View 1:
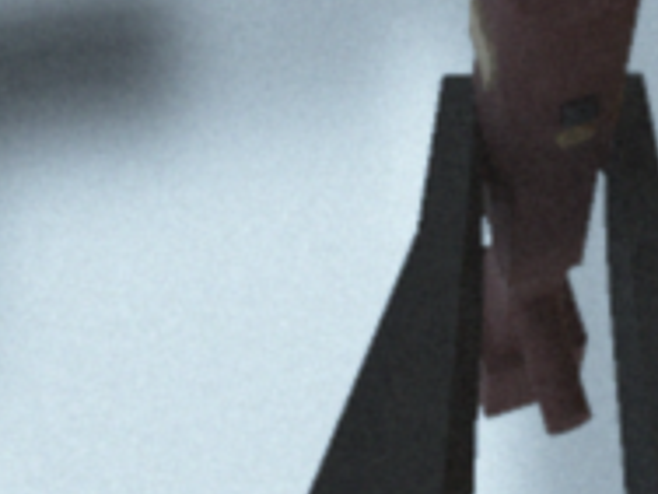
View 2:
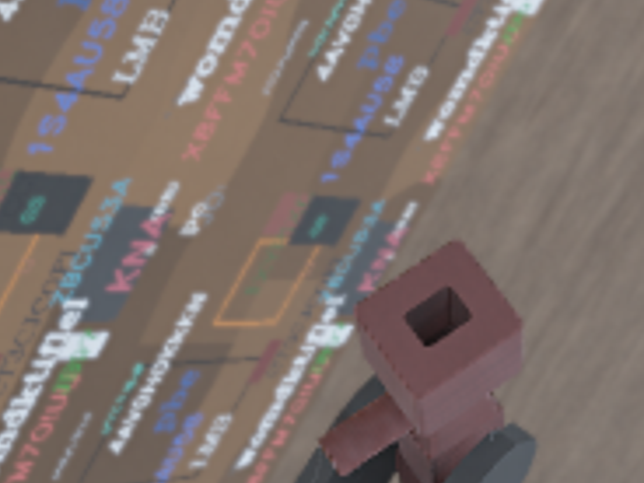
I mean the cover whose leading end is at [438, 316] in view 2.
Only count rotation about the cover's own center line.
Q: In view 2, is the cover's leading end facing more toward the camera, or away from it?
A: Toward

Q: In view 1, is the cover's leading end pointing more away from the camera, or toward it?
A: Away

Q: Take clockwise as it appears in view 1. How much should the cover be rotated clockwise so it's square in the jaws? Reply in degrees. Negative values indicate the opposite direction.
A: 17.0

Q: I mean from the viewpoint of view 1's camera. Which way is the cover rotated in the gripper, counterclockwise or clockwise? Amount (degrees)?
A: 17.0° counterclockwise
